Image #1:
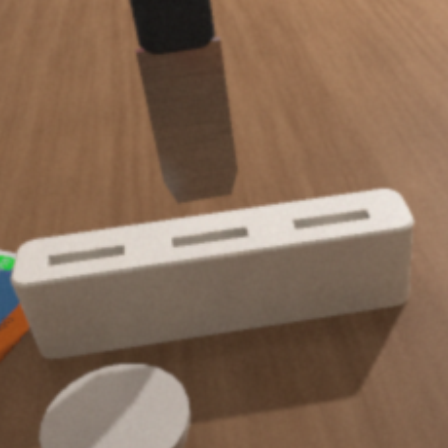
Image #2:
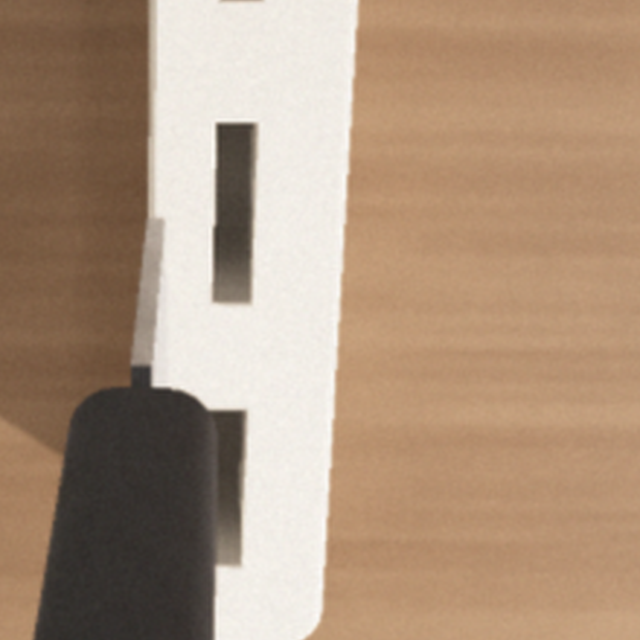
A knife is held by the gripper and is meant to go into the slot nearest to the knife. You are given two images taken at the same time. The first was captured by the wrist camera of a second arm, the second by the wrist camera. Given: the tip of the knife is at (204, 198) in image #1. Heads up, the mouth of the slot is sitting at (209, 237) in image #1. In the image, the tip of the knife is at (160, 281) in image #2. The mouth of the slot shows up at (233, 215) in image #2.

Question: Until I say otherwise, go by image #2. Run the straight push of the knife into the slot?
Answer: No. Shift the knife 8.4 mm right. Then push it straight in.
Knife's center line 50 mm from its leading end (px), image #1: (174, 24)
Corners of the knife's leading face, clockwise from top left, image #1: (177, 201), (231, 192), (231, 194), (177, 203)
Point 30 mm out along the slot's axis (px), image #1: (195, 153)
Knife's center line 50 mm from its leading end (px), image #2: (142, 492)
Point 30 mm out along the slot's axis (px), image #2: (234, 313)
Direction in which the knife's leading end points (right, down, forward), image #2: [0.00, -0.45, 0.89]
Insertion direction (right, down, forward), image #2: [0.00, -0.45, 0.89]
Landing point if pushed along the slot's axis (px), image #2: (165, 219)
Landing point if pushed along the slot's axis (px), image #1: (213, 252)
